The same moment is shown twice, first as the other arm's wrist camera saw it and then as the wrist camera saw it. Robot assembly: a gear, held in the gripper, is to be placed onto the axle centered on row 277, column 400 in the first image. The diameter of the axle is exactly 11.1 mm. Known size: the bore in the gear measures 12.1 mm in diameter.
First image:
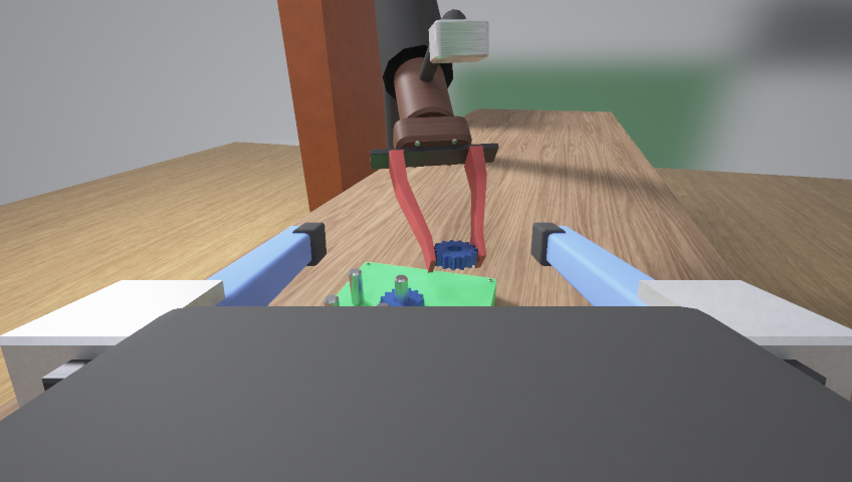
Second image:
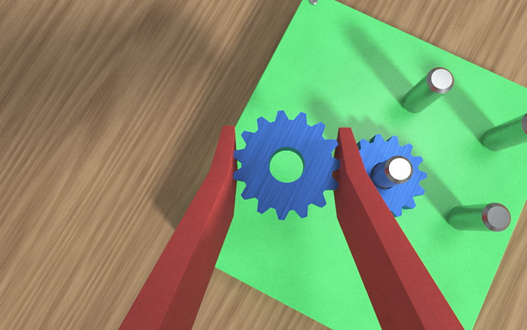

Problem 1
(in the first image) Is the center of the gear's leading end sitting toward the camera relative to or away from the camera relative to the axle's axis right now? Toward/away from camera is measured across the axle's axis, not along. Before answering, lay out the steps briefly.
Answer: The first image: leading end at [454, 260], axle at [400, 277]
The second image: leading end at [286, 167], axle at [399, 169]
Let g be the gap along the axis, d the offset away from the first image's camera, and s the offset to the right in the first image
s ≈ 43.4 mm
In the first image it looks 11.3 mm out along the axis: 0.86 g + 0.51 d - 0.04 s = 11.3
In the second image it looks -16.5 mm across the axis (down is positive): 0.83 d - 0.55 s = -16.5
Solving: g = 9.9 mm, d = 8.9 mm
=> away
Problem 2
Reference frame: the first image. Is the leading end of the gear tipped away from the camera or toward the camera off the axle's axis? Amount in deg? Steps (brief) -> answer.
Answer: Leading end at [454, 260]
10 mm back along its center line: [454, 249]
If it were straight, that would be at [454, 249]
The difference has a component of 0.4 px away from the camera
At about 0.57 px/mm, that's 0.4 / 0.57 = 0.7 mm
Its tail end leans asin(0.7 / 10) = 4° that way, so its leading end points toward the camera
=> toward, 4°
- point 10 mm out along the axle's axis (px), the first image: [400, 266]
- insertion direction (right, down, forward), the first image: [0.01, 0.90, 0.44]
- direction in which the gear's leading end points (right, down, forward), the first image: [0.00, 0.93, 0.38]
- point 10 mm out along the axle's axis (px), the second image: [408, 165]
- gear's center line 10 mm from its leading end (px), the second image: [286, 164]
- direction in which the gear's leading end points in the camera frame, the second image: [0.04, 0.09, 1.00]
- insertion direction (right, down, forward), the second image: [0.02, 0.15, 0.99]
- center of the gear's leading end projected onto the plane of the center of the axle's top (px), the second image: [285, 170]
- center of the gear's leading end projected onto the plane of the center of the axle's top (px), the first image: [454, 270]
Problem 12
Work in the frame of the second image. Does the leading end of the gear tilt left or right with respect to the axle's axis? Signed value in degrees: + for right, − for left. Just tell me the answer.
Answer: +1
